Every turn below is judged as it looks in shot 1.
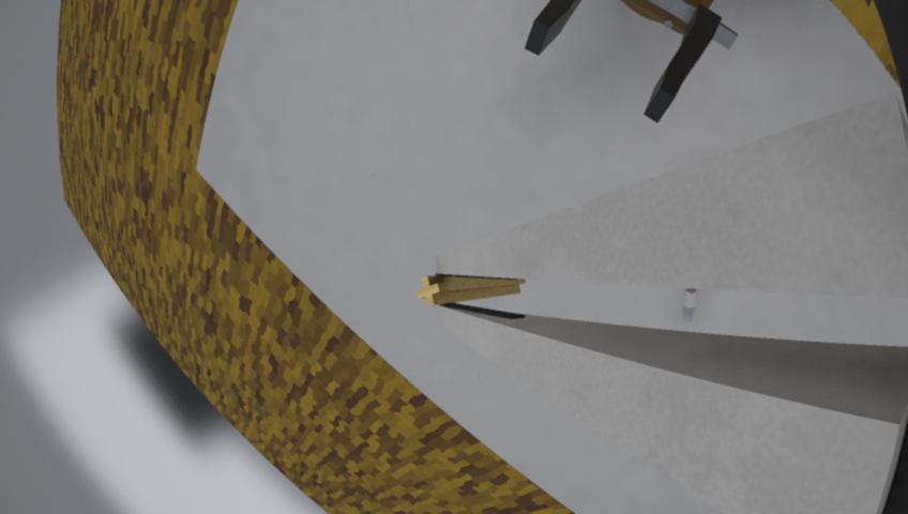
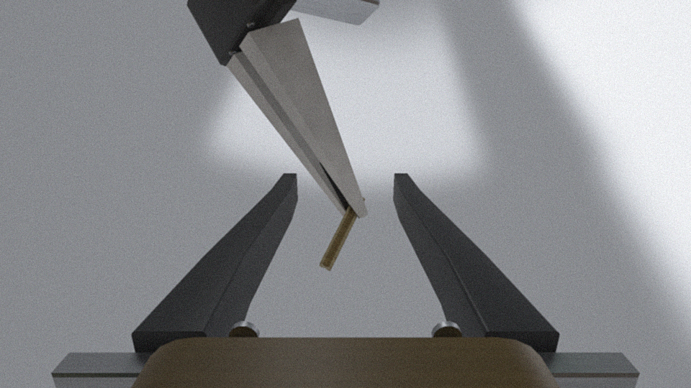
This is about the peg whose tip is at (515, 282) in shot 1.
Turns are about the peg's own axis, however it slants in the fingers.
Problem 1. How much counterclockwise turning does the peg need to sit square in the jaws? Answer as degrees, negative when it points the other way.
-17
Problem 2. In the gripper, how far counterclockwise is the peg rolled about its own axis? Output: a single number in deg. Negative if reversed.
17
